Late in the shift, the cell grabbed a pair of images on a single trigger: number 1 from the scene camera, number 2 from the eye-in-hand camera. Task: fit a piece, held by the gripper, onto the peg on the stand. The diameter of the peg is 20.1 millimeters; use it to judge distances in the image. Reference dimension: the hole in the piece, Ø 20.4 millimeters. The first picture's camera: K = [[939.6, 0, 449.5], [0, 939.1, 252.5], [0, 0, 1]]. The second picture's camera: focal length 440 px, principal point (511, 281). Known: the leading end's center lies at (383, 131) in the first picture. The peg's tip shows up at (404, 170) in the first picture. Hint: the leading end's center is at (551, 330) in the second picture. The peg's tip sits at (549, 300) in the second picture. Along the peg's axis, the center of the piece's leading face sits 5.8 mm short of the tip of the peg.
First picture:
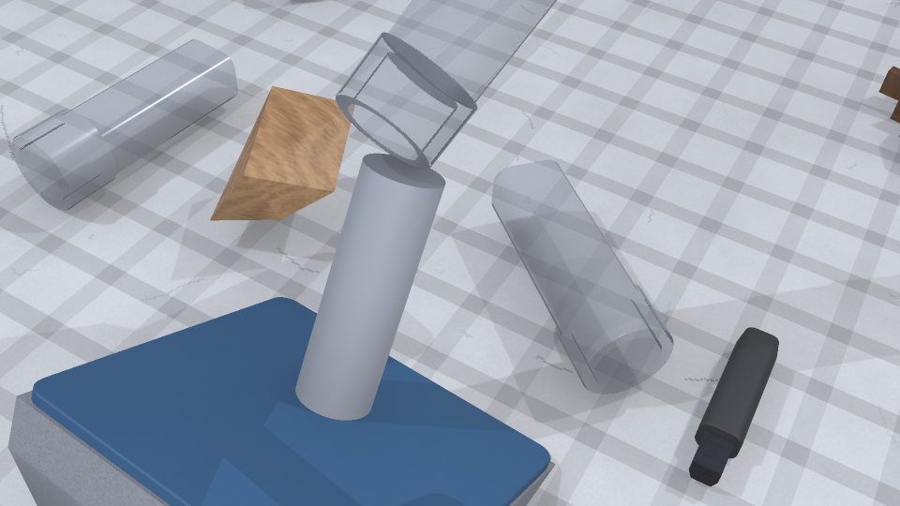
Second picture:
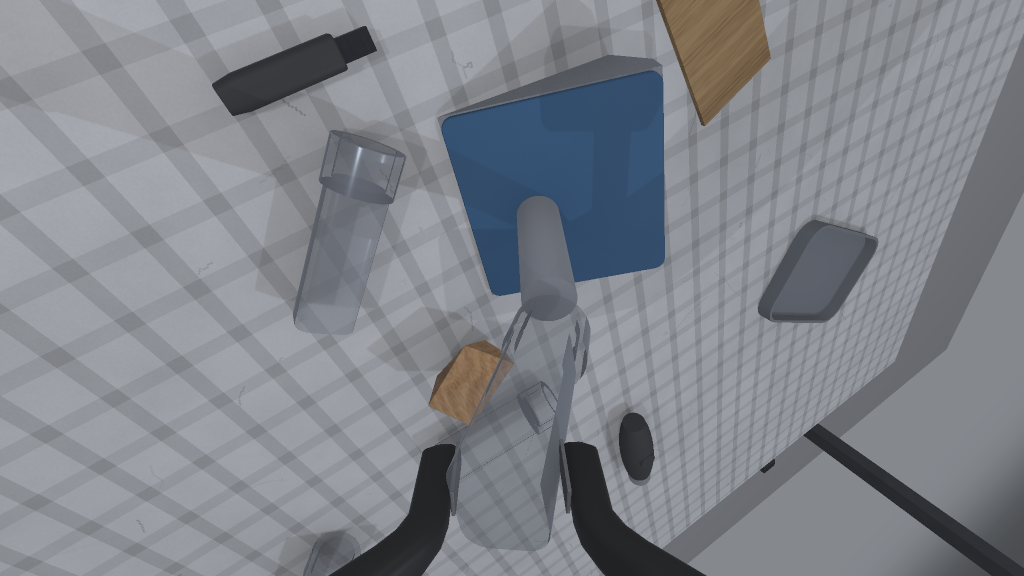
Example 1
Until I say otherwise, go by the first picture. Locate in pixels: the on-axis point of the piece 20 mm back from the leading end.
(435, 64)
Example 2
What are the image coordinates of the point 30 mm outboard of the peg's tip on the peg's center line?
(443, 46)
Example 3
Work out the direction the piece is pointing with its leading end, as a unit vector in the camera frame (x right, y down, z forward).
[-0.61, 0.73, 0.29]
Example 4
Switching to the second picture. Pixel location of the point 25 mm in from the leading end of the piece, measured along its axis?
(540, 367)
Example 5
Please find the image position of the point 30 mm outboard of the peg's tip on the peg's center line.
(557, 362)
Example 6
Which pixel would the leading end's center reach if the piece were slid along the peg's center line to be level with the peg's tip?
(549, 319)
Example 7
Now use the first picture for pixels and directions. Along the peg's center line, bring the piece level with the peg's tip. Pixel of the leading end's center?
(376, 154)
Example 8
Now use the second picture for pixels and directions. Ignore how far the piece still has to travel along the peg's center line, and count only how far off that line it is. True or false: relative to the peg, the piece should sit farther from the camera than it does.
False
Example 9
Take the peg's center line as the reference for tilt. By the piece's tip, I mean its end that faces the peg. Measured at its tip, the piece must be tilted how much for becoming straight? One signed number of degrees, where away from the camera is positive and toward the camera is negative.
-17°
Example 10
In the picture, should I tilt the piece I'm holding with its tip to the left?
Yes
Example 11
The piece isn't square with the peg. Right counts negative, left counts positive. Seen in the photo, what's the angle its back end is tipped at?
11°
